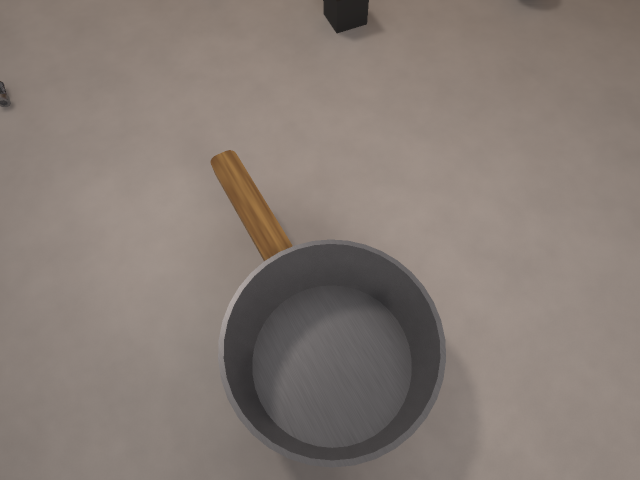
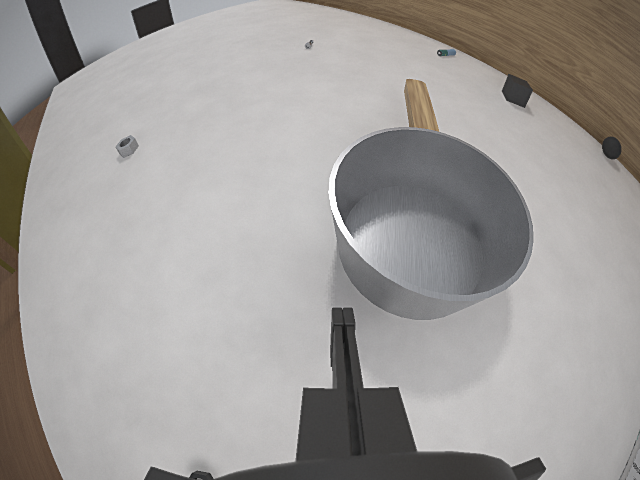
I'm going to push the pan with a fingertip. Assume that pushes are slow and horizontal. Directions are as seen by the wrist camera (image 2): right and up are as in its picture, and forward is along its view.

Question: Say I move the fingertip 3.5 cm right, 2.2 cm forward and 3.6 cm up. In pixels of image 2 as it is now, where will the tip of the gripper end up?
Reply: [396, 258]

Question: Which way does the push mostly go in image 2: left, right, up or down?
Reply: up

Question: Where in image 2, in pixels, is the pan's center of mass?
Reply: [423, 220]

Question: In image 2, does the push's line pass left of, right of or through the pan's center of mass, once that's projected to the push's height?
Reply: Through it

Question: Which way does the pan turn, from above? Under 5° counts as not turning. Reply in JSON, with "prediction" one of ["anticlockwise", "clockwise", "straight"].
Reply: {"prediction": "straight"}

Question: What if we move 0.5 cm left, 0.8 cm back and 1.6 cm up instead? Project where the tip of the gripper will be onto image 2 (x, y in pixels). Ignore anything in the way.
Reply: [332, 304]

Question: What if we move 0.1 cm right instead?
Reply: [342, 329]
